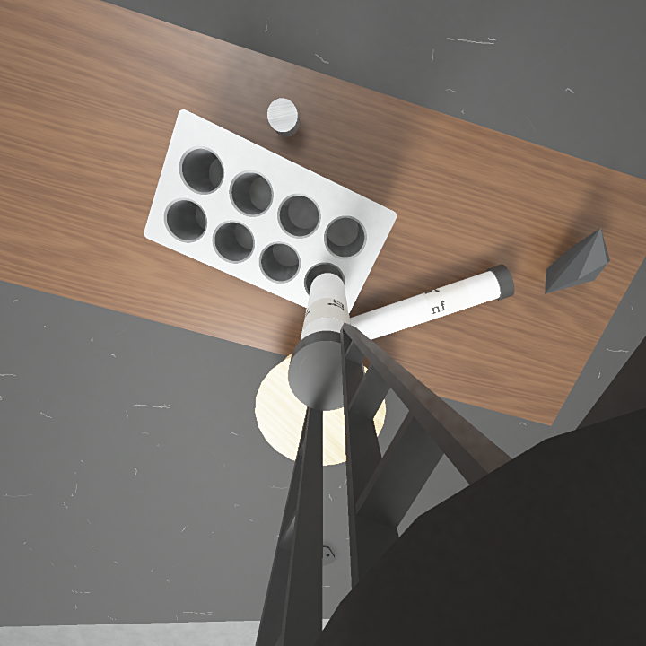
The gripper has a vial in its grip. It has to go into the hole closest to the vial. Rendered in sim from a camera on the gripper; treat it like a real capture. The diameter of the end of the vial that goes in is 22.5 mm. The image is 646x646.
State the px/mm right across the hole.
1.5
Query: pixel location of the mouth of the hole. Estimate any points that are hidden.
[324, 283]
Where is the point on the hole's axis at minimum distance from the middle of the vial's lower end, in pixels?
[324, 283]
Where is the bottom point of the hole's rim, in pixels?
[324, 301]
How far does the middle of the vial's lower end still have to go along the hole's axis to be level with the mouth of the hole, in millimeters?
Hard to tell from nearly end-on: probably 0 to 16 mm. A side view would settle it.
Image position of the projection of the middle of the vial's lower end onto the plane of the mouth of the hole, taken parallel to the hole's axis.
[327, 288]
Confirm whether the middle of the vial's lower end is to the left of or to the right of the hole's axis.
Right
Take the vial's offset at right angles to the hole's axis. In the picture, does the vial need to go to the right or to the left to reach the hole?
It needs to go to the left.
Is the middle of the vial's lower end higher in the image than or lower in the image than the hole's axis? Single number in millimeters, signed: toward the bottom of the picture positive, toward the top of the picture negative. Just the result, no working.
3.9
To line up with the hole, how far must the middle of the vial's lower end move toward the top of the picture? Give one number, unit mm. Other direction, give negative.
3.9
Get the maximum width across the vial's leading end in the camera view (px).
31 px
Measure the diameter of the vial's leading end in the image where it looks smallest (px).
30 px
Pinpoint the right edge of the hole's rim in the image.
[343, 283]
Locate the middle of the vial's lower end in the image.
[327, 289]
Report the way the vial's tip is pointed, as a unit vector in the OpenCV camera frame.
[0.01, -0.33, 0.94]
